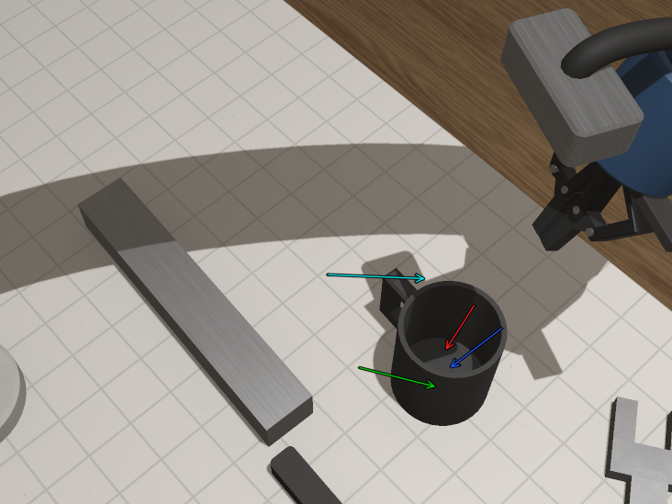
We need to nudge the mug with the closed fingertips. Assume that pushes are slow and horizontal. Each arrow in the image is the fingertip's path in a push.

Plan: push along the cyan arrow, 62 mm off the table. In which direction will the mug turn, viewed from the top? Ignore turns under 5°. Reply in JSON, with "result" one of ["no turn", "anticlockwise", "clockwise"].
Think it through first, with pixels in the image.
The push goes from (327, 274) to (423, 278).
In the image, it goes mostly right.
The center of mass is at (438, 352). Projected to the push's height, it's at (442, 334).
The push's line passes above the center of mass.
Pushing right, above the center of mass, turns it clockwise.
Answer: {"result": "clockwise"}
